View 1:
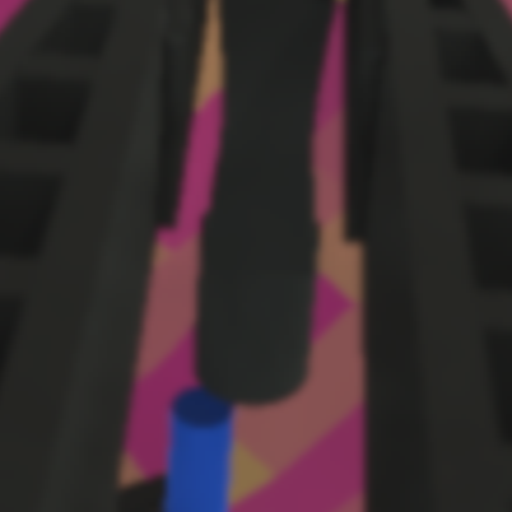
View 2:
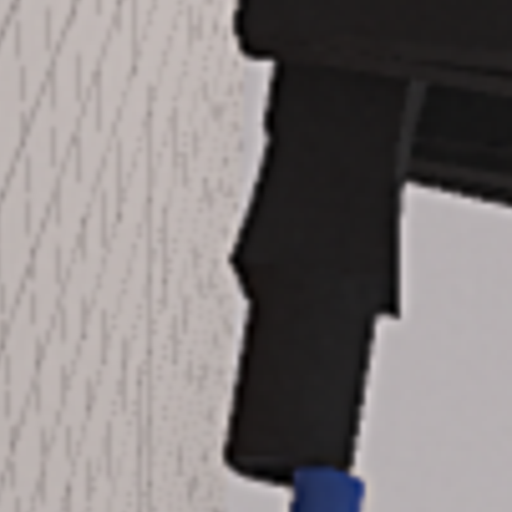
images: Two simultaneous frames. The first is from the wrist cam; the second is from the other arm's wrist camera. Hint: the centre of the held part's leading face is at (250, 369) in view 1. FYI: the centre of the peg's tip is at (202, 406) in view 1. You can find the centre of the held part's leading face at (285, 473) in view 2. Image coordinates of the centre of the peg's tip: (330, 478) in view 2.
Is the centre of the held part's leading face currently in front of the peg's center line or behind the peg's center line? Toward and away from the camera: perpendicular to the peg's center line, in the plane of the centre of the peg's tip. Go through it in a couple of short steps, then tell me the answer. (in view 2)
View 2: leading end at (285, 473), peg at (330, 478)
View 1: leading end at (250, 369), peg at (202, 406)
Let g be the gap along the axis, d the offset away from view 2's camera, and s the offset to the right in view 2
s ≈ -3.2 mm
In view 2 it looks -0.2 mm out along the axis: 0.97 g - 0.24 d = -0.2
In view 1 it looks 3.7 mm across the axis (right is positive): 0.99 d + 0.12 s = 3.7
Solving: g = 0.8 mm, d = 4.1 mm
=> behind

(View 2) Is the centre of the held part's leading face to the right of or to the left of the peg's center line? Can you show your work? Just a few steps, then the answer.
Leading end at (285, 473), peg at (330, 478)
Gap along the axis ≈ 0.8 mm
Pushed straight on, it lands at (284, 485)
Its miss has a component of 44.8 px to the left
Scale that way ≈ 14.06 px/mm
Offset = 44.8 / 14.06 = 3.2 mm
=> left

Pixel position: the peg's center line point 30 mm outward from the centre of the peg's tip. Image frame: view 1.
(221, 75)

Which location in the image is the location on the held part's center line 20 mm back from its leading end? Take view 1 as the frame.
(265, 159)

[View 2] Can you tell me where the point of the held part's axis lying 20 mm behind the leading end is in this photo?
(329, 209)

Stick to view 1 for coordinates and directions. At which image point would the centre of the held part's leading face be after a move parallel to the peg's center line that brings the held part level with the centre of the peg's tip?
(249, 378)

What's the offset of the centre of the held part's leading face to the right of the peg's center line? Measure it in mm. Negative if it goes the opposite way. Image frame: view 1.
3.6

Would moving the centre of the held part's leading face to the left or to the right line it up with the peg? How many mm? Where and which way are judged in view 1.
left, 3.6 mm
